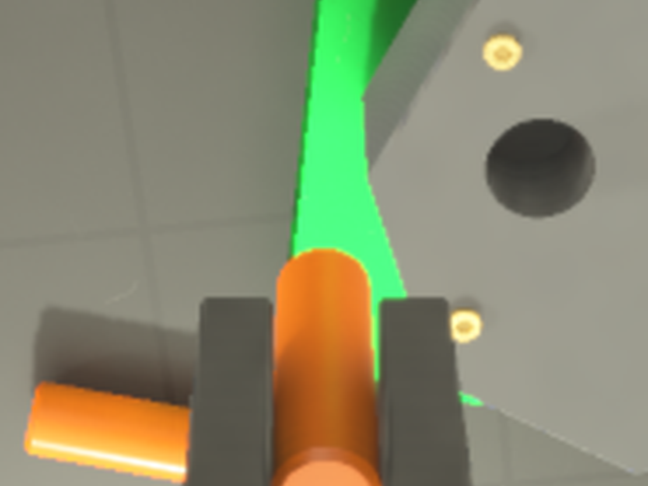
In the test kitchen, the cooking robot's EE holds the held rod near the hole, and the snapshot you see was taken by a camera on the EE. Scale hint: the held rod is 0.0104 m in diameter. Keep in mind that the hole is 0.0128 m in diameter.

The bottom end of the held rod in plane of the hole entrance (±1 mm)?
No
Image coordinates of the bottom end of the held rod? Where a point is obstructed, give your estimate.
[323, 285]
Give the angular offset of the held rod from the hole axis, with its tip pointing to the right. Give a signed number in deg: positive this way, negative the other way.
0.1
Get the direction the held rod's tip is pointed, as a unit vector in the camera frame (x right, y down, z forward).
[0.00, -0.35, 0.94]
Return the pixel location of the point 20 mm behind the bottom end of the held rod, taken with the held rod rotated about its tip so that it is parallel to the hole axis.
[325, 383]
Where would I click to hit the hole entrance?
[540, 168]
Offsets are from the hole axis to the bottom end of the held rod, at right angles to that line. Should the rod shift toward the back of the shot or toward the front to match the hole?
Toward the front
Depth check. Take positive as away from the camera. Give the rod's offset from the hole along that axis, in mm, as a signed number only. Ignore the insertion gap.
+3.9
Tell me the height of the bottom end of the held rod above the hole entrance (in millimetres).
14.2
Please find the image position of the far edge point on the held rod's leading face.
[328, 318]
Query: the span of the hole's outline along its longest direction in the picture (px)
111
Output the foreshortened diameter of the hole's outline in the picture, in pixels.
98
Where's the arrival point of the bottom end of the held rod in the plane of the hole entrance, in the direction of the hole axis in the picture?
[322, 224]
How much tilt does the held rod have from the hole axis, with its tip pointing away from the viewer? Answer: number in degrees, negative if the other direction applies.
0.1
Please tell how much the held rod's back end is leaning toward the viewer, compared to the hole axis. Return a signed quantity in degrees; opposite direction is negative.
0.1
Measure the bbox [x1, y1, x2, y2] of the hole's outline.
[484, 118, 595, 217]
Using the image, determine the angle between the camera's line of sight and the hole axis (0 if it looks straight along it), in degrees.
27.1
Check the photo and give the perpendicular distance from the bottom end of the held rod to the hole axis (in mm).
26.2
